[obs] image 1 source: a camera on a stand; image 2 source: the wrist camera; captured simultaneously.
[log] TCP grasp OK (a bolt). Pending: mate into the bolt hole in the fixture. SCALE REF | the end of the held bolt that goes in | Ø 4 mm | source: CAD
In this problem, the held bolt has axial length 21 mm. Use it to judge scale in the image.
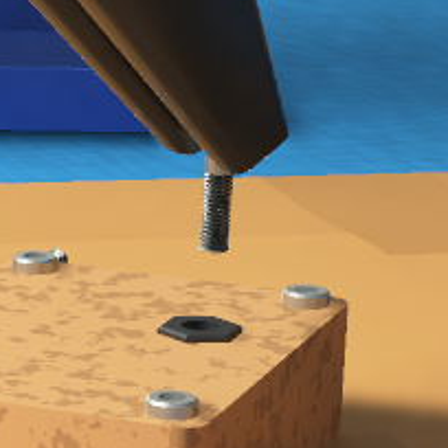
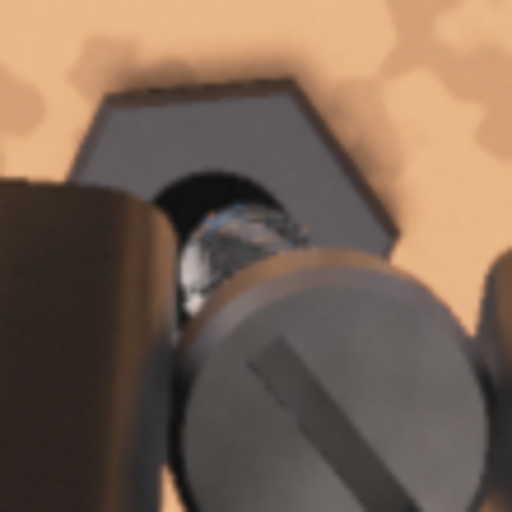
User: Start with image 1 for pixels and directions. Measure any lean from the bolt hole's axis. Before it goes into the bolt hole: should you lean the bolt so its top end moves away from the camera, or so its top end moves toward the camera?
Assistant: away
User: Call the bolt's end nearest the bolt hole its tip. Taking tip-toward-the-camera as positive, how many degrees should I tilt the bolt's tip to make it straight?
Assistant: 3 degrees
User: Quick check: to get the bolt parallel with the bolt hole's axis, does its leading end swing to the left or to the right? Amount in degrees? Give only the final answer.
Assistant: right, 1°
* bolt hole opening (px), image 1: [200, 325]
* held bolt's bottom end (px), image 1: [213, 249]
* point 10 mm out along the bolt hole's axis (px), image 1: [203, 254]
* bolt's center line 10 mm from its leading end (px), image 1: [218, 178]
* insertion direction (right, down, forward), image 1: [-0.03, 0.95, 0.31]
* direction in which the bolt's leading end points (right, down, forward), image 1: [-0.05, 0.93, 0.36]
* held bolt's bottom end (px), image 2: [248, 273]
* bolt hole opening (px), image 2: [213, 254]
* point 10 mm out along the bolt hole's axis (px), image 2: [222, 307]
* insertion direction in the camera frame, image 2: [-0.03, 0.00, 1.00]
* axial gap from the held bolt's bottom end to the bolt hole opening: 10.7 mm
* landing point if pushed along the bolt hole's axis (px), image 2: [236, 219]
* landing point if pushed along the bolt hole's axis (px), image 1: [209, 325]
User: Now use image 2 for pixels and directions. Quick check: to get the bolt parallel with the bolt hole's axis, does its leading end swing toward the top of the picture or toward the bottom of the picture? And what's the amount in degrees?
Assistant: down, 1°
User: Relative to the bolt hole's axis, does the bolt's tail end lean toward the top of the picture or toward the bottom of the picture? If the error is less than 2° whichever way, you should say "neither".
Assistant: neither
